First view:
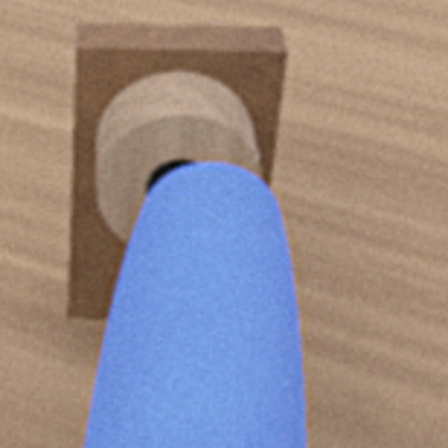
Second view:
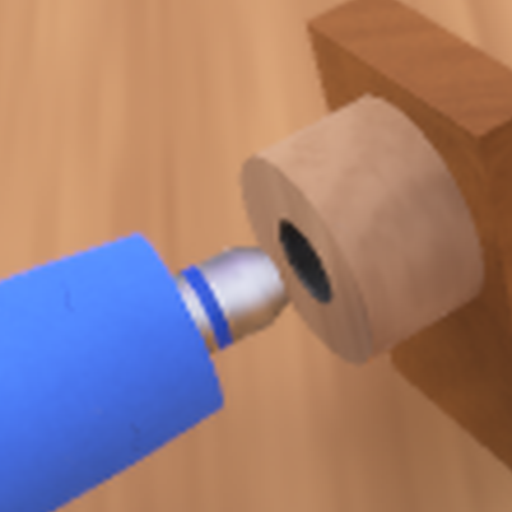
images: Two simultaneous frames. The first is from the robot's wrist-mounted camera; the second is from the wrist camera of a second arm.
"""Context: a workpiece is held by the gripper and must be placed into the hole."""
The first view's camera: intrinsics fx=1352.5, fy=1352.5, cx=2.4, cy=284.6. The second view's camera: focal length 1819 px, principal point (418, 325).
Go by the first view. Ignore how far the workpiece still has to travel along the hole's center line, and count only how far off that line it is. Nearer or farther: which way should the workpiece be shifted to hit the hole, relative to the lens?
Farther
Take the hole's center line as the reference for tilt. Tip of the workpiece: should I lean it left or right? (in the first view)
Left.
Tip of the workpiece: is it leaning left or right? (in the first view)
Right.
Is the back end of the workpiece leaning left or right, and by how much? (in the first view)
Left, 6°
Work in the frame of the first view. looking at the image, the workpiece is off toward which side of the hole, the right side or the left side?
the right side
